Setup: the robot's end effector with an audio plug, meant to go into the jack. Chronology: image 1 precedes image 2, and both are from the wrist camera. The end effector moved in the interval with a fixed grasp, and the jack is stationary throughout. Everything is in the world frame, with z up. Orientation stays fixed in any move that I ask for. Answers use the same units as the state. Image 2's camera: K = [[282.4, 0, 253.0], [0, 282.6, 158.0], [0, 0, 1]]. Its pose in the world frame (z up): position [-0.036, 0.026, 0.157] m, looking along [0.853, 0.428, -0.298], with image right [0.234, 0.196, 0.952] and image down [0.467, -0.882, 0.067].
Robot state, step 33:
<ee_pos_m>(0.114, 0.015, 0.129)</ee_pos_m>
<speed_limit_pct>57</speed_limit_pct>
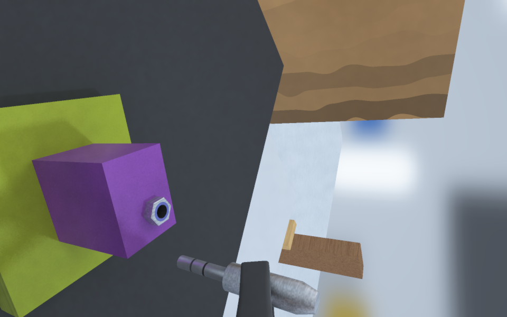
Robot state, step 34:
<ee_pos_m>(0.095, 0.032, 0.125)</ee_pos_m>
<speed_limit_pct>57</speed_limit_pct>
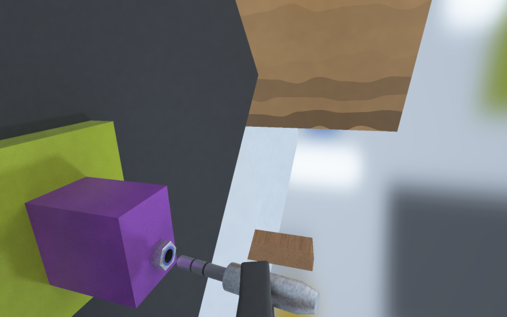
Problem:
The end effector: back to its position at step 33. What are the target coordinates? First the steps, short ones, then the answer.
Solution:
Now at (0.095, 0.032, 0.125)
Move by (0.019, -0.017, 0.004)
x: 0.095 + 0.019 = 0.114
y: 0.032 - 0.017 = 0.015
z: 0.125 + 0.004 = 0.129
Answer: (0.114, 0.015, 0.129)

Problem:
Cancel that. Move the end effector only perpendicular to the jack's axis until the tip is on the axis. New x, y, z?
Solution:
(0.092, 0.033, 0.125)

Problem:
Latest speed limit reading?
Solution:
57%

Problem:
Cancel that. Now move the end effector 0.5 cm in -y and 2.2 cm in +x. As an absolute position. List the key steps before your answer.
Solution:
Now at (0.095, 0.032, 0.125)
Move by (0.022, -0.005, 0.000)
x: 0.095 + 0.022 = 0.117
y: 0.032 - 0.005 = 0.027
z: 0.125 + 0.000 = 0.125
Answer: (0.117, 0.027, 0.125)
